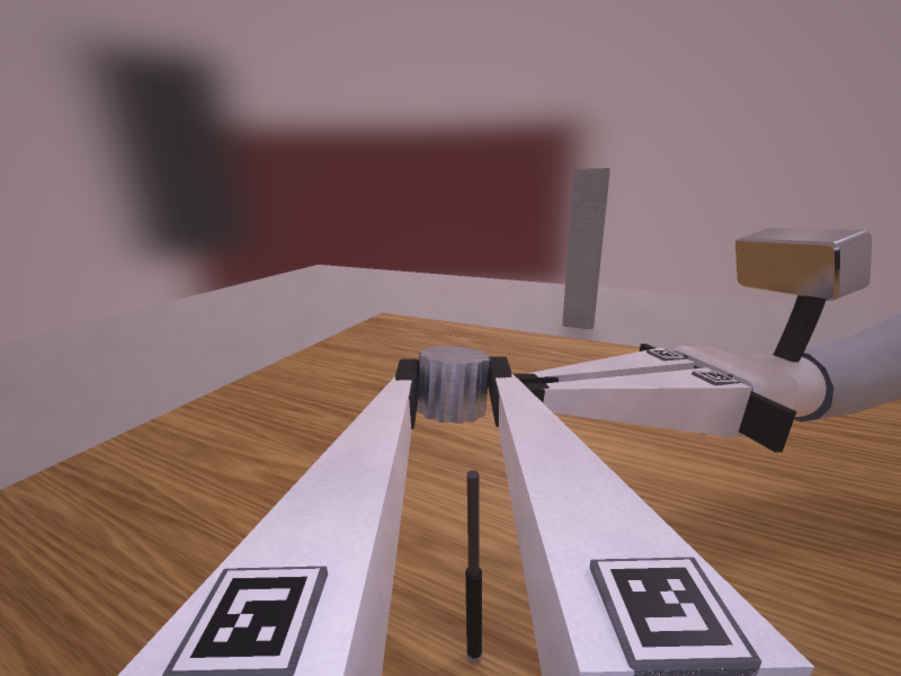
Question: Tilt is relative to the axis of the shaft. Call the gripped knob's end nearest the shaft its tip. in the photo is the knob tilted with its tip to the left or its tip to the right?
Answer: left
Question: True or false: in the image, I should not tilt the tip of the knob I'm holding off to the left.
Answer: True
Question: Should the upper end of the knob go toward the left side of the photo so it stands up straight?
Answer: Yes
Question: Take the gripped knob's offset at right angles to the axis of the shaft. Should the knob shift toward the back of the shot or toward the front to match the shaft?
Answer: Toward the front
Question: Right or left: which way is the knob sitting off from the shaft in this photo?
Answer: left
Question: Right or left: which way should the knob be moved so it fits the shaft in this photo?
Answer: right
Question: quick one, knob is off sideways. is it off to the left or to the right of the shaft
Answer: to the left
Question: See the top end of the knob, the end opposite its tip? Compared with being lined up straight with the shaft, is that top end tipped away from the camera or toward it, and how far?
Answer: Away from the camera, 9 degrees.
